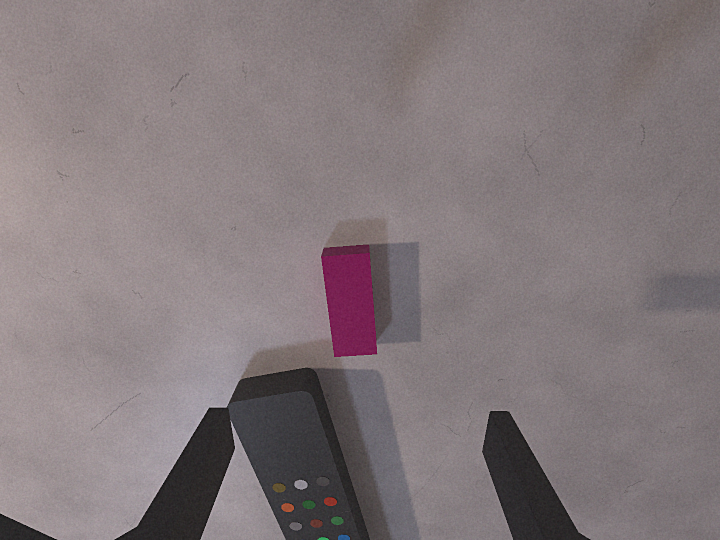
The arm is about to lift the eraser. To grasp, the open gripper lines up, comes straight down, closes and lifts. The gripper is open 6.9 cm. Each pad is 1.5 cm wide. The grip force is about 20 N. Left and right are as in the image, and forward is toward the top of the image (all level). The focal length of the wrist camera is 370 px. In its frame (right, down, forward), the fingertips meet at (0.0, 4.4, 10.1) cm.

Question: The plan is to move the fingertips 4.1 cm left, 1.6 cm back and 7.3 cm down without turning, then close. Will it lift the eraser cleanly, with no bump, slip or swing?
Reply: No

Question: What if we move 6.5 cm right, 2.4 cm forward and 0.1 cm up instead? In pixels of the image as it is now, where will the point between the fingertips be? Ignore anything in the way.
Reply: (625, 363)

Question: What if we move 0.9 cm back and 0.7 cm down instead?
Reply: (359, 434)

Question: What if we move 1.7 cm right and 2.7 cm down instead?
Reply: (410, 368)

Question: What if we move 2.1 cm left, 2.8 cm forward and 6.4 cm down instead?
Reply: (308, 253)

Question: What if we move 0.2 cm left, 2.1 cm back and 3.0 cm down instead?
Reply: (353, 410)

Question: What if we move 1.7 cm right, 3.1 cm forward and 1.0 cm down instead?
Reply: (424, 312)

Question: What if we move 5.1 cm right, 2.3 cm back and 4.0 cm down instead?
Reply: (489, 394)

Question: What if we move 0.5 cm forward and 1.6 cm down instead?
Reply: (359, 377)
